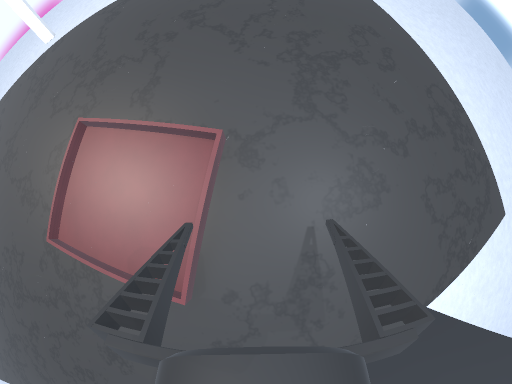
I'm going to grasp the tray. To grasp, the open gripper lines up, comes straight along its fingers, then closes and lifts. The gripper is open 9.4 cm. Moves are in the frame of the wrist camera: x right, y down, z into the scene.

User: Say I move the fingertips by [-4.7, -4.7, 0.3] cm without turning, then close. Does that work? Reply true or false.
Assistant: false

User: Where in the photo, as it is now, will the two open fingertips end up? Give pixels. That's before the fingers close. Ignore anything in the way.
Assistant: [138, 161] and [259, 155]
